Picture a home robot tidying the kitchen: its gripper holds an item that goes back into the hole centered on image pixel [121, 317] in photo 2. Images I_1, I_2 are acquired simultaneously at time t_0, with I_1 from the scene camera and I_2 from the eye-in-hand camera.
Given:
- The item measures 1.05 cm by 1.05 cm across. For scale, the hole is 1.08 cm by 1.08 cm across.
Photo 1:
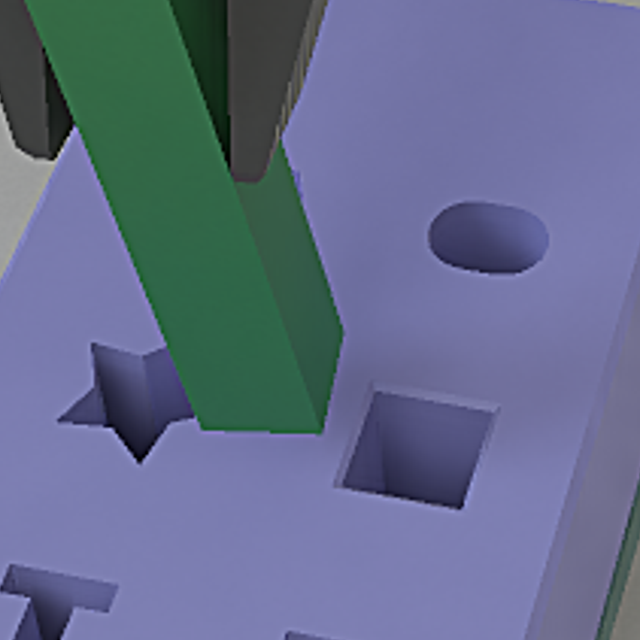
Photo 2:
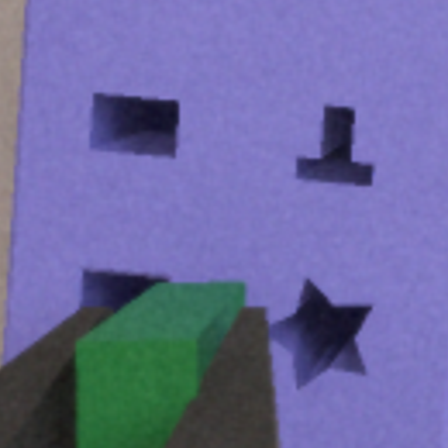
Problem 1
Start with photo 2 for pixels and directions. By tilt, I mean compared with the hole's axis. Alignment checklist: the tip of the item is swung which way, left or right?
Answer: left

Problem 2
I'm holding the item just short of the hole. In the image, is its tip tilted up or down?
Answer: Down

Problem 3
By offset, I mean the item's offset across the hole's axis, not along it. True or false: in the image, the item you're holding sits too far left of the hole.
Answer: False

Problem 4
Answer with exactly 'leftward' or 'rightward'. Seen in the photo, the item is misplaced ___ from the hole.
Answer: rightward

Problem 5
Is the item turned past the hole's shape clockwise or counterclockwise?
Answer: counterclockwise

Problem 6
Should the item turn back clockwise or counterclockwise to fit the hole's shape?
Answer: clockwise

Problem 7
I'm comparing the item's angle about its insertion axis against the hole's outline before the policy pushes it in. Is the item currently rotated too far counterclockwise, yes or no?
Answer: Yes.
